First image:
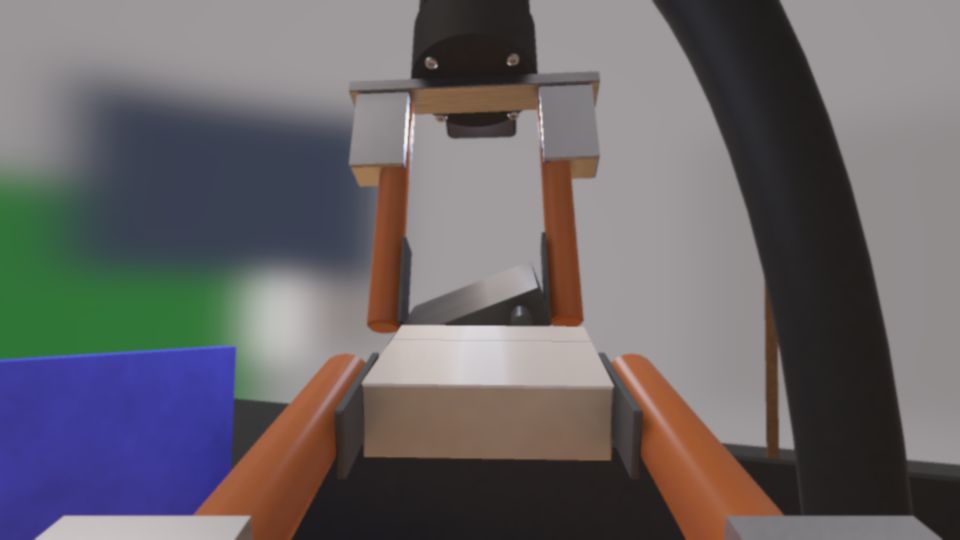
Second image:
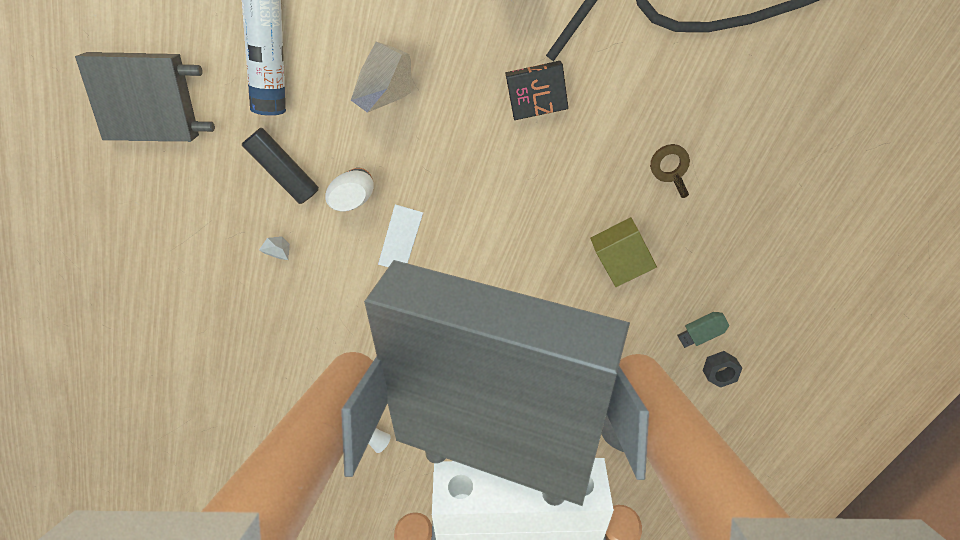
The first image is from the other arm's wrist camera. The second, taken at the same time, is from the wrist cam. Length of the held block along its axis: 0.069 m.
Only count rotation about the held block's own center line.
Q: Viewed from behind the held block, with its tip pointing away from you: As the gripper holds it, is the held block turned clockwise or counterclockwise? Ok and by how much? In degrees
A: clockwise, 20°
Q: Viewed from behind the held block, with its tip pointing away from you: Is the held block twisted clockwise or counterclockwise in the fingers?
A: clockwise
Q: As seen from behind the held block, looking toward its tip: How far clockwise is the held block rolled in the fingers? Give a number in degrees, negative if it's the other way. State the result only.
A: 20
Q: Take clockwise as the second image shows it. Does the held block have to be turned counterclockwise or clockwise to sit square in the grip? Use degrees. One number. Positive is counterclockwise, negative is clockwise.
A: 20
